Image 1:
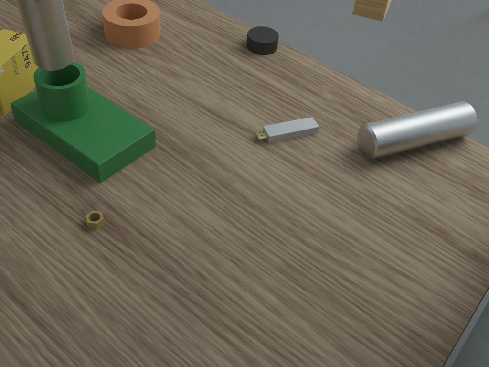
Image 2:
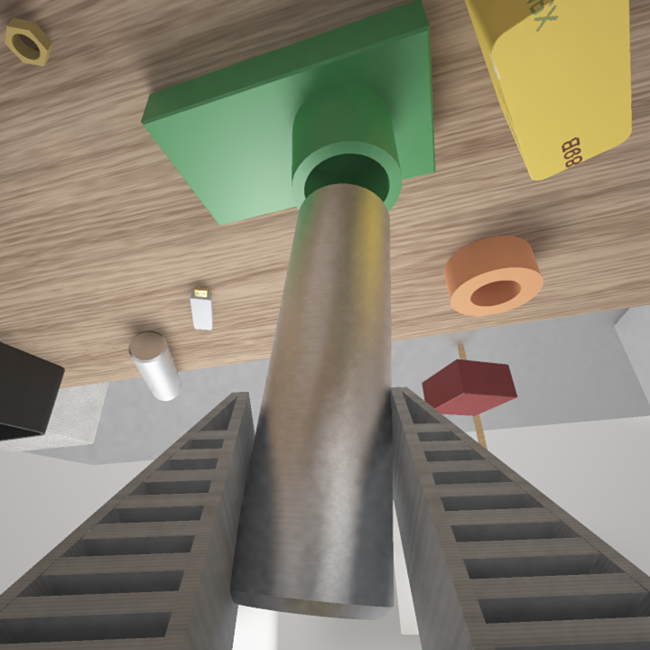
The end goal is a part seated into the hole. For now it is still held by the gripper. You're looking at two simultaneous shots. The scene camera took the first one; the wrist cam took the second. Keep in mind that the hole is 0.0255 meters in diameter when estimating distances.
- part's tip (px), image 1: (54, 58)
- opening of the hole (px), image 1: (59, 74)
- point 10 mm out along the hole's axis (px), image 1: (57, 61)
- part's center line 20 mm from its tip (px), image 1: (47, 33)
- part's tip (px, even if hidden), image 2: (343, 219)
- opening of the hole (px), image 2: (346, 190)
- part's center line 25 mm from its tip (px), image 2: (337, 289)
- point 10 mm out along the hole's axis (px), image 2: (348, 215)
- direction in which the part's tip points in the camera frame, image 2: [0.09, -0.82, 0.56]
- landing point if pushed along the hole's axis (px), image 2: (341, 185)
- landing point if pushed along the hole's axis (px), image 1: (57, 76)
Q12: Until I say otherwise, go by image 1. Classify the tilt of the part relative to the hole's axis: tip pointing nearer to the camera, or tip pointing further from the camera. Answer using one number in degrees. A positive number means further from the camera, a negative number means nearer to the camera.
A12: 8
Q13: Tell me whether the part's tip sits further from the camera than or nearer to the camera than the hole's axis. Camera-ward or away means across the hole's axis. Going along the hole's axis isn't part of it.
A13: nearer
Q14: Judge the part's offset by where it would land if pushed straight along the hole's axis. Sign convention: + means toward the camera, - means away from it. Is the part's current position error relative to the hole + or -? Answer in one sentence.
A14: The error is +.
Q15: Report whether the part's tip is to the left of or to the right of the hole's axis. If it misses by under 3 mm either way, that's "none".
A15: none
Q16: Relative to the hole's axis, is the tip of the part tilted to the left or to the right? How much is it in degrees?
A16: 3 degrees right
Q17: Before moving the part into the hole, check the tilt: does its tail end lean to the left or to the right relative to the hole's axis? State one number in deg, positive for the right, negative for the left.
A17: -3
